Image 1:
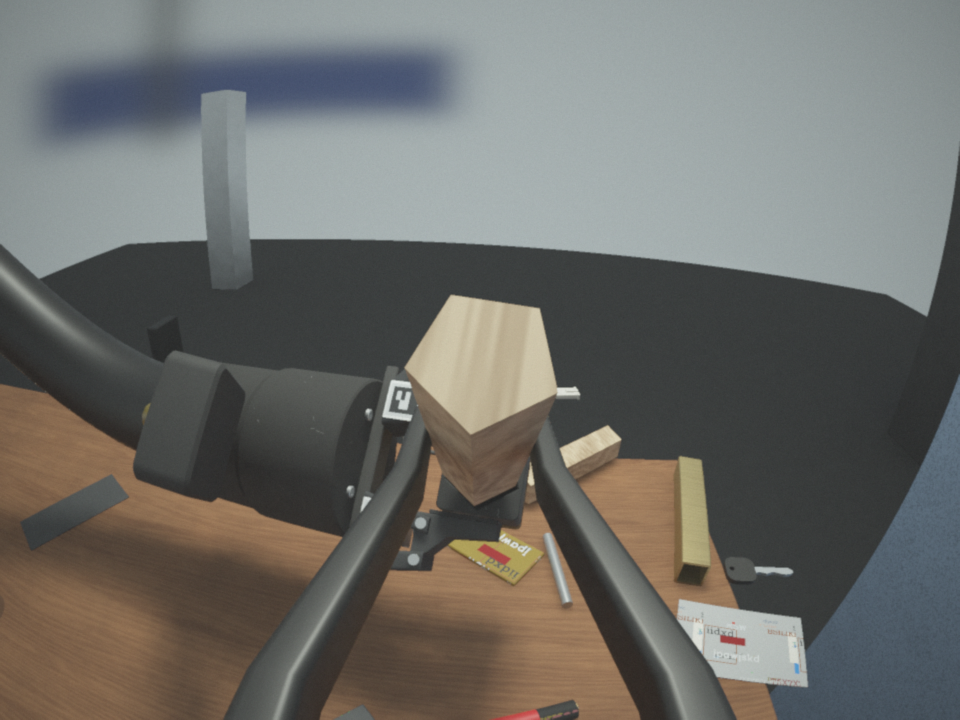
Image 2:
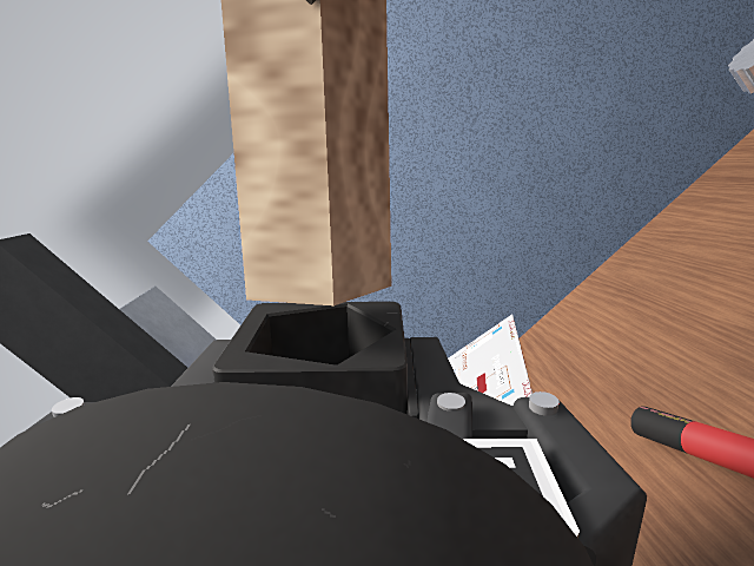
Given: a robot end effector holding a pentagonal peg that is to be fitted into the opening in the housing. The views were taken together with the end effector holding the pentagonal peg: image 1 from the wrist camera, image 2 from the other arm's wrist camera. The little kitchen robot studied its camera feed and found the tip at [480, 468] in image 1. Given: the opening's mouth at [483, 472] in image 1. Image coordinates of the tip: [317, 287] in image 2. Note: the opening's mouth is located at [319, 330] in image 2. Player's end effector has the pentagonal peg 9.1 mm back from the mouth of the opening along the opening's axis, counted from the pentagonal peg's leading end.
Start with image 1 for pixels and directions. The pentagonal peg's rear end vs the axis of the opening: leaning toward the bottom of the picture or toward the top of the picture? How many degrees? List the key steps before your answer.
Tip at [480, 468]
50 mm back along its center line: [482, 433]
If it were straight, that would be at [463, 431]
The difference has a component of 1.9 px toward the bottom of the picture
At about 3.44 px/mm, that's 1.9 / 3.44 = 0.6 mm
Its rear end leans asin(0.6 / 50) = 1° that way, so its tip points toward the top of the picture
Final answer: down, 1°
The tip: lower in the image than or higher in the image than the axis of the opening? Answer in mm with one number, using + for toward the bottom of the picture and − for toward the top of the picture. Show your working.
Tip at [480, 468], opening at [483, 472]
Gap along the axis ≈ 9.1 mm
Pushed straight in, it lands at [483, 472]
Its miss has a component of 0.5 px toward the bottom of the picture
Scale that way ≈ 2.48 px/mm
Offset = 0.5 / 2.48 = 0.2 mm
Final answer: 0.2
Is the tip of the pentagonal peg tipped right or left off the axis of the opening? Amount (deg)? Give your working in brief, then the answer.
Tip at [480, 468]
50 mm back along its center line: [482, 433]
If it were straight, that would be at [463, 431]
The difference has a component of 18.9 px right
At about 3.57 px/mm, that's 18.9 / 3.57 = 5.3 mm
Its rear end leans asin(5.3 / 50) = 6° that way, so its tip points left
Final answer: left, 6°
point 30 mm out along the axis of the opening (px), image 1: [474, 454]
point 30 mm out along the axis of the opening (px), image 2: [310, 179]
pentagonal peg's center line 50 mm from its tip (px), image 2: [303, 8]
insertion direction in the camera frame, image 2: [0.02, 0.95, 0.32]
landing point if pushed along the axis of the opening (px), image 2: [320, 330]
